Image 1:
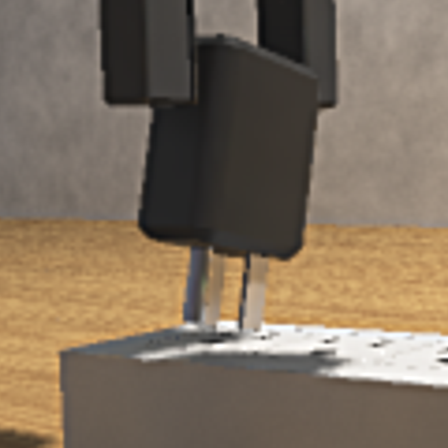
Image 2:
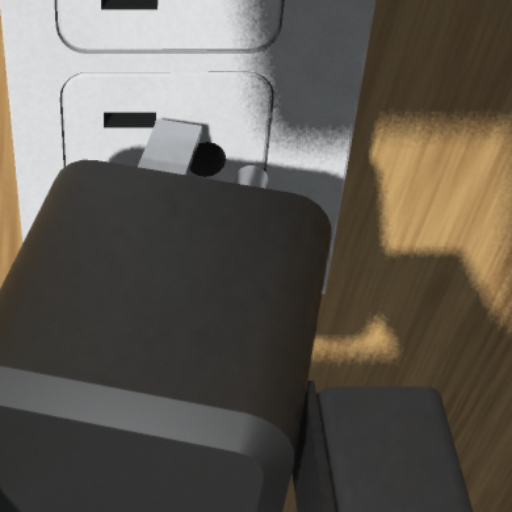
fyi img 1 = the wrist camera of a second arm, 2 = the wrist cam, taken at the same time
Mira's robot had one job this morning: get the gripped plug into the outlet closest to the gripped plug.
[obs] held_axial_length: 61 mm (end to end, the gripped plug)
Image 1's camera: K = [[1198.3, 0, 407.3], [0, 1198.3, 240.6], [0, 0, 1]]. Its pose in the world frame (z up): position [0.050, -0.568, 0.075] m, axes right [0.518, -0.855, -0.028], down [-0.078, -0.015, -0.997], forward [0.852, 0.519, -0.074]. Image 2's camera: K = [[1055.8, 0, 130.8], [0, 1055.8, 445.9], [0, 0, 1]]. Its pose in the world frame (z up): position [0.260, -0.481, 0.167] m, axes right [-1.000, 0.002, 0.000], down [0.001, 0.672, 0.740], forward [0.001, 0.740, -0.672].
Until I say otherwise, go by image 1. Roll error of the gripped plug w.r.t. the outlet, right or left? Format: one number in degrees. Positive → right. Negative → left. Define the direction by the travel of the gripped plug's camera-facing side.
-3
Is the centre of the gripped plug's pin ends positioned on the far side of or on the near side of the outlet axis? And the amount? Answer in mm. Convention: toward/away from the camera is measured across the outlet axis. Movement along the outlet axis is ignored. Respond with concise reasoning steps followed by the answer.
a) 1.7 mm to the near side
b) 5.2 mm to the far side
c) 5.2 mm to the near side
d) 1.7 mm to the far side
Image 1: tip at (211, 326), outlet at (230, 338)
Image 2: tip at (211, 171), outlet at (165, 159)
Let g be the gap along the axis, d the offset away from image 1's camera, and s the offset to the right in image 1
s ≈ -3.9 mm
In image 1 it looks 2.8 mm out along the axis: 0.99 g + 0.15 d = 2.8
In image 2 it looks 6.5 mm across the axis (right is positive): -0.8 d - 0.6 s = 6.5
Solving: g = 3.6 mm, d = -5.2 mm
So: c
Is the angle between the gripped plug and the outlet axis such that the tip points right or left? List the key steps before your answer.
Tip at (211, 326)
50 mm back along its center line: (238, 102)
If it were straight, that would be at (202, 95)
The difference has a component of 36.5 px right
At about 4.63 px/mm, that's 36.5 / 4.63 = 7.9 mm
Its back end leans asin(7.9 / 50) = 9° that way, so its tip points left
So: left
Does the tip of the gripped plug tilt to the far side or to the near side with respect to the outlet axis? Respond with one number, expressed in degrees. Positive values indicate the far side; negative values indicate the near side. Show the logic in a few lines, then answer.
If it were straight, the gripped plug would be seen about 82° from end-on
It's seen about 91° from end-on
Its back end leans 91 - 82 = 9° to the far side, so its tip points to the near side
So: -9
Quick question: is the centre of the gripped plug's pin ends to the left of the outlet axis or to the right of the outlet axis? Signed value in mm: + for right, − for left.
-3.9
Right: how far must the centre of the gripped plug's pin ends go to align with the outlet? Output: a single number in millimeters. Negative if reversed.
3.9
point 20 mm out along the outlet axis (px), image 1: (226, 249)
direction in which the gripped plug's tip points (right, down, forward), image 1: [-0.10, 0.99, -0.11]
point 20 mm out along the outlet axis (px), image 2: (168, 244)
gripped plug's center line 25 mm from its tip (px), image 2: (177, 277)
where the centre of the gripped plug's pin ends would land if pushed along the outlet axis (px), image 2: (210, 157)
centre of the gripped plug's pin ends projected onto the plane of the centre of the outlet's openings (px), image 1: (212, 342)
